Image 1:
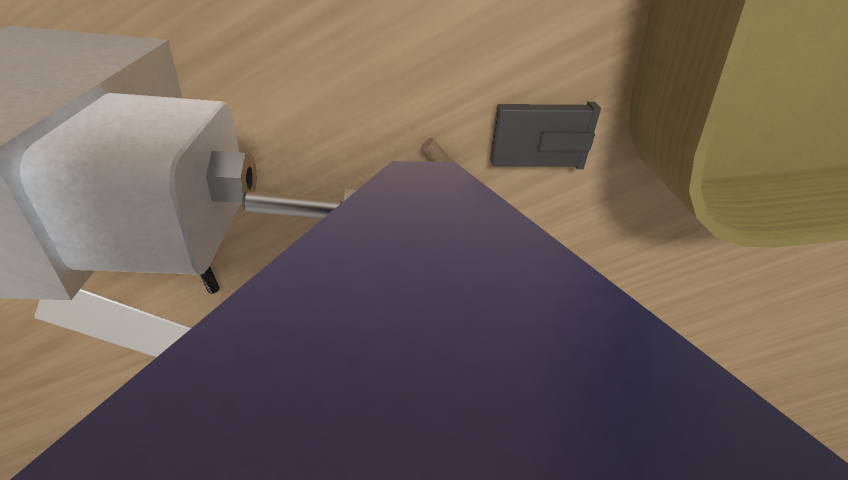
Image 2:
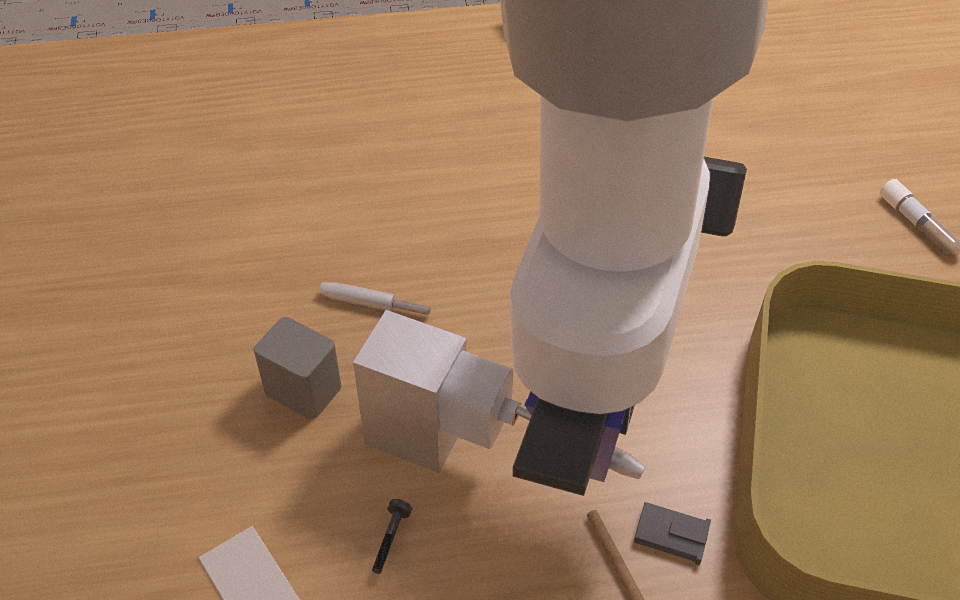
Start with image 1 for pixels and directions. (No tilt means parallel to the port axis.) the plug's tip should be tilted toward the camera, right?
no
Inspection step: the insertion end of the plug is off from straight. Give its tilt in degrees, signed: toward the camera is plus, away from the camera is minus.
6.3°
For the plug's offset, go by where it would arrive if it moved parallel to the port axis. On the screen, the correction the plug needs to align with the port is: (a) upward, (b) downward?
(a) upward
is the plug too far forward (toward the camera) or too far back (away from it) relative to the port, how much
too far forward, 4 mm
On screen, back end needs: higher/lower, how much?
Higher, 3.0°
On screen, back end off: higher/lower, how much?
Lower, 3.0°
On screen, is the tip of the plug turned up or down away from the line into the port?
up
